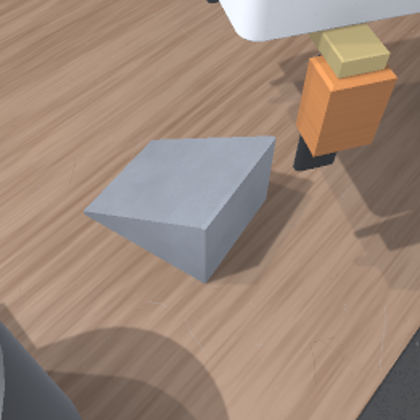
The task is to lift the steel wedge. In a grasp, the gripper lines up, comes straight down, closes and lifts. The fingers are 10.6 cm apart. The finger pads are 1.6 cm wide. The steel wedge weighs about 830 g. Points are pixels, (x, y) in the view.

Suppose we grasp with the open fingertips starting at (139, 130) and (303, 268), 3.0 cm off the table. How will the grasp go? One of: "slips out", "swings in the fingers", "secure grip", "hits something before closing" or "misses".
slips out
